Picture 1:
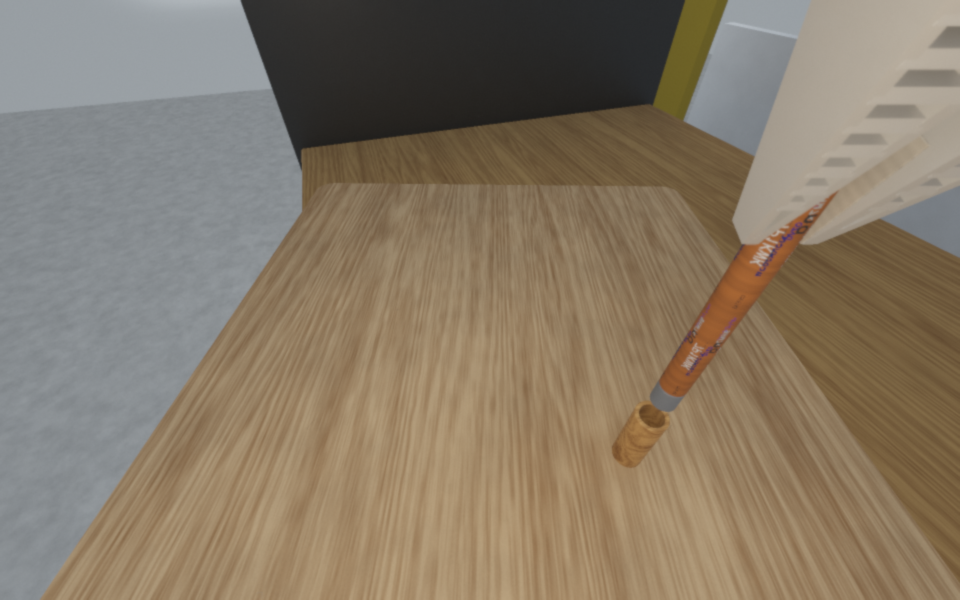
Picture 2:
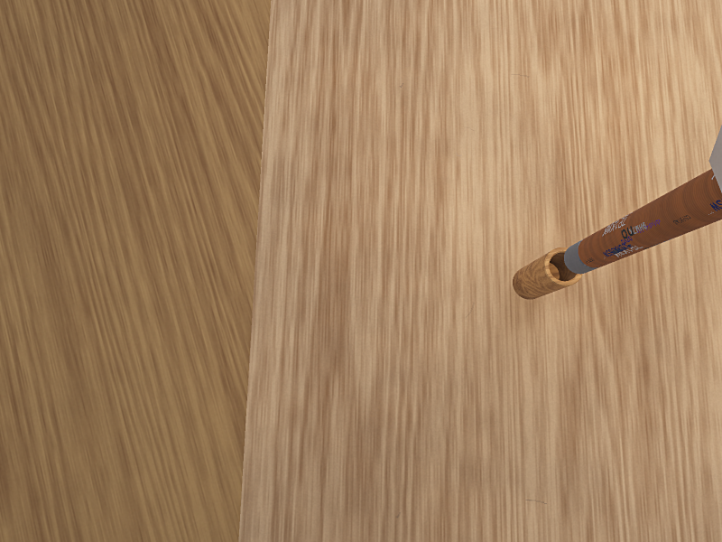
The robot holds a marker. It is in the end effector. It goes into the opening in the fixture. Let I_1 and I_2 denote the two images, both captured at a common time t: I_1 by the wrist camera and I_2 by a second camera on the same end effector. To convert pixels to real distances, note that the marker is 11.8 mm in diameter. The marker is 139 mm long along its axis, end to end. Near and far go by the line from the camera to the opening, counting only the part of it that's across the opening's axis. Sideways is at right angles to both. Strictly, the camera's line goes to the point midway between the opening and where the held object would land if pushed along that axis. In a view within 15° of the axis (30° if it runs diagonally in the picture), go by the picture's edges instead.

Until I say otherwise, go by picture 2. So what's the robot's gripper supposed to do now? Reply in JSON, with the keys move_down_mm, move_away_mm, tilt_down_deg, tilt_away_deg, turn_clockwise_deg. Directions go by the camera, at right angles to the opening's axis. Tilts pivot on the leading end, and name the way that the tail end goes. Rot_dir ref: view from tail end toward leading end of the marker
{"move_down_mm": 0.1, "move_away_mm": -0.1, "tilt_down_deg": 0, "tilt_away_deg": 0, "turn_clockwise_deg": 0}
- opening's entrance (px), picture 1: (652, 415)
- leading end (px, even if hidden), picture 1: (662, 401)
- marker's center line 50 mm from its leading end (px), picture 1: (710, 331)
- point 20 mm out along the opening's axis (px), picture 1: (667, 393)
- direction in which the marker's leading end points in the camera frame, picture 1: [0.00, 0.71, 0.71]
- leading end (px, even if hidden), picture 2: (578, 259)
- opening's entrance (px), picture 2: (564, 266)
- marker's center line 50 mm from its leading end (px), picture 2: (650, 225)
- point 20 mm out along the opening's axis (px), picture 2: (585, 256)
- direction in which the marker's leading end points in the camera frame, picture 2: [0.00, 0.18, 0.98]
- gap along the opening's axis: 14 mm
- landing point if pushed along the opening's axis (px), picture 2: (564, 266)
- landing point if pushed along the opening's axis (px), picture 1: (652, 415)
